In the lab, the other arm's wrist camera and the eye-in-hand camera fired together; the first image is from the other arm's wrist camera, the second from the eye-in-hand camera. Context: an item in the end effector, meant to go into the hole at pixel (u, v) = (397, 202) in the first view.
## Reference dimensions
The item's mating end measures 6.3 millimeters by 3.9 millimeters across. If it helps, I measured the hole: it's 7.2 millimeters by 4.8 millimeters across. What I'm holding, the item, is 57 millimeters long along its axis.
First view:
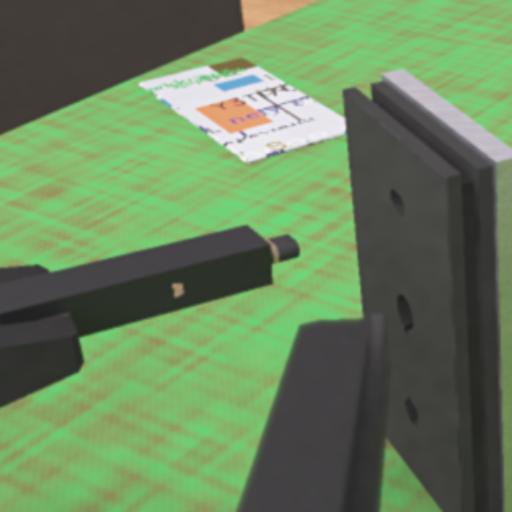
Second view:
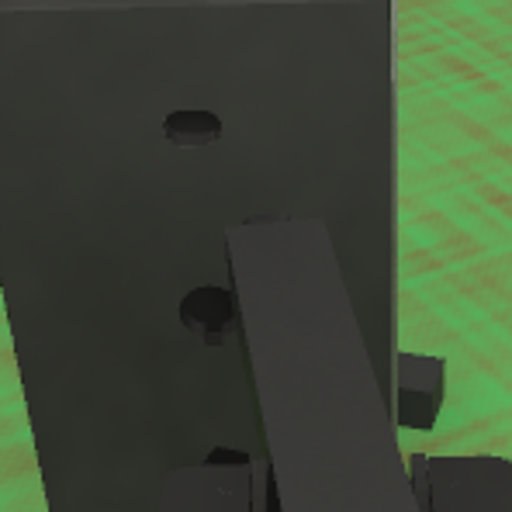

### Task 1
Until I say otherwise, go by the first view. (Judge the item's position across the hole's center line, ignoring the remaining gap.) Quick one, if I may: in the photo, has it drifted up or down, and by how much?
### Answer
Down, 3.2 mm

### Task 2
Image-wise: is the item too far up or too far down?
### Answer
Too far down

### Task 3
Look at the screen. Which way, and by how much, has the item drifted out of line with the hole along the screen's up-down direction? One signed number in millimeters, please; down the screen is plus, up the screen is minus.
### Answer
+3.2 mm

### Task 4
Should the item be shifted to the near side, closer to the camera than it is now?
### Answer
No

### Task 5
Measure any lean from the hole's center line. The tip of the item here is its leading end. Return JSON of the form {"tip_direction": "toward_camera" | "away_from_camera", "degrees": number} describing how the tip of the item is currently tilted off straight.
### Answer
{"tip_direction": "away_from_camera", "degrees": 9.2}

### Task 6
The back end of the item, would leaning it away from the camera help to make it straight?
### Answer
Yes

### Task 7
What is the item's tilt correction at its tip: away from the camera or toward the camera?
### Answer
The tip needs 9.2° toward the camera.
